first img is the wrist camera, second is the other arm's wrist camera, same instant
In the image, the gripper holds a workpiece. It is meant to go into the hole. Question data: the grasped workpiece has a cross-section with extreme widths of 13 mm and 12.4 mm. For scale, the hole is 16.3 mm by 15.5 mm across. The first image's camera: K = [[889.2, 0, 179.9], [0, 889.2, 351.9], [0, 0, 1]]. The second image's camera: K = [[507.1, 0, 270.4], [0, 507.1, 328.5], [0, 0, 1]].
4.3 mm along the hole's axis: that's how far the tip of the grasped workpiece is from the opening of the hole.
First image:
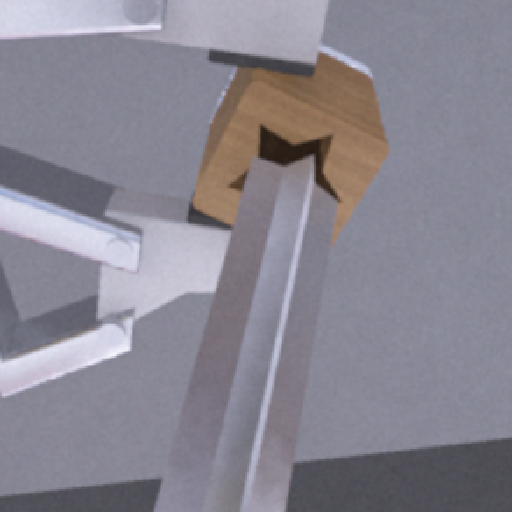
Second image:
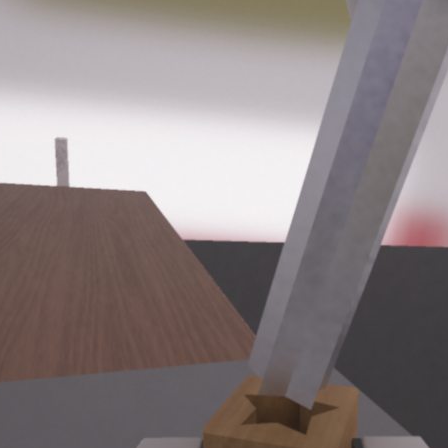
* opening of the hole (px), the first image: [287, 177]
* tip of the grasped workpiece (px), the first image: [287, 189]
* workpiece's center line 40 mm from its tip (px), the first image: [232, 429]
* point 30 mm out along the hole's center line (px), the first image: [285, 282]
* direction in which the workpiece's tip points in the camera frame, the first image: [0.22, -0.75, 0.63]
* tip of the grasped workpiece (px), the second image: [286, 383]
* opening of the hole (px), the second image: [285, 408]
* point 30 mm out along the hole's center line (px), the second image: [285, 214]
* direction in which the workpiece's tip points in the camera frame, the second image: [-0.27, 0.87, 0.40]
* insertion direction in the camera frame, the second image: [0.01, 0.94, 0.33]
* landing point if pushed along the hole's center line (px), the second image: [286, 408]
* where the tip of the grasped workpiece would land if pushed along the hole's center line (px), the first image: [288, 177]
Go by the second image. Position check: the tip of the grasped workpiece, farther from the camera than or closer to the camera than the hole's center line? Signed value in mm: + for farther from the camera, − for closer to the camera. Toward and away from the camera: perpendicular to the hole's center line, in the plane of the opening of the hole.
0.0
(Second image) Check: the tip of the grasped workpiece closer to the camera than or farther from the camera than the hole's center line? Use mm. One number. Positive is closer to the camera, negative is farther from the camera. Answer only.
0.0
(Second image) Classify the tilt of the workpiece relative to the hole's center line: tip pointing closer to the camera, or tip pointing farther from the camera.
farther
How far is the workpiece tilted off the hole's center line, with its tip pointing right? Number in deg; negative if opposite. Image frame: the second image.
-17
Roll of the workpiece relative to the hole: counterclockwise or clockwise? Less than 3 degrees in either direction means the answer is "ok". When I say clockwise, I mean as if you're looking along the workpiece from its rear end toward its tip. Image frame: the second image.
counterclockwise
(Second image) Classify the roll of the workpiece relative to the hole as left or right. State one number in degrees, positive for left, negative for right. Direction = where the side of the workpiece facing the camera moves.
-15
